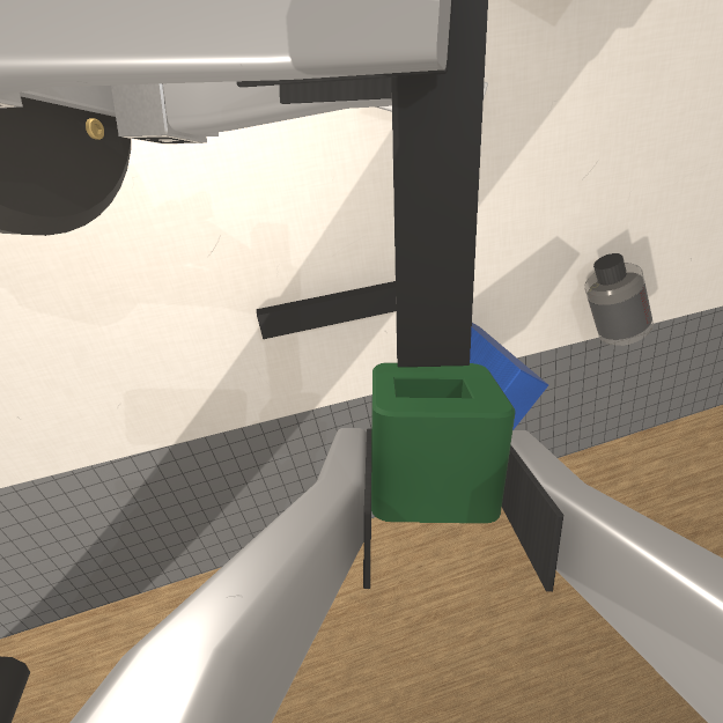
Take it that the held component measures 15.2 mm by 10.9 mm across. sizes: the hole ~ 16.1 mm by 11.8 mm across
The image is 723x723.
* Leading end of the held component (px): (431, 358)
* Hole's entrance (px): (431, 387)
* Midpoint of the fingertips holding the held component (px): (459, 33)
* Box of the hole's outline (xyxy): [394, 377, 472, 397]
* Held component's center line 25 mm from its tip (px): (432, 240)
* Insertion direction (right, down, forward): [-0.01, 0.92, 0.39]
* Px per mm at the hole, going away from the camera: 1.6
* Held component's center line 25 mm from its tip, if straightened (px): (438, 239)
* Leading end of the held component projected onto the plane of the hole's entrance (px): (429, 384)
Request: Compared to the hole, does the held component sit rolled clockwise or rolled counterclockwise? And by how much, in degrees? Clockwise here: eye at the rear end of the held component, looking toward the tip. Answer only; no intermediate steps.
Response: 2 degrees clockwise
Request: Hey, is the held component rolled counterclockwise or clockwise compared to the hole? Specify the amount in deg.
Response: 2 degrees clockwise
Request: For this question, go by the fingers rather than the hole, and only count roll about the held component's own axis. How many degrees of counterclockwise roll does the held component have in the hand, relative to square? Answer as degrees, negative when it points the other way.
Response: +17
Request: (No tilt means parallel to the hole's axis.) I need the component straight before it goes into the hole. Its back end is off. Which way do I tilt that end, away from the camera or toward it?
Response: Away from the camera.
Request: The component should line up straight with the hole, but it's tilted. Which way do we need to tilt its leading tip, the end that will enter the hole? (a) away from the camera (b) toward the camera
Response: b
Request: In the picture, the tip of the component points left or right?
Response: right
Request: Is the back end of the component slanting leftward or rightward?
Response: It slants leftward.
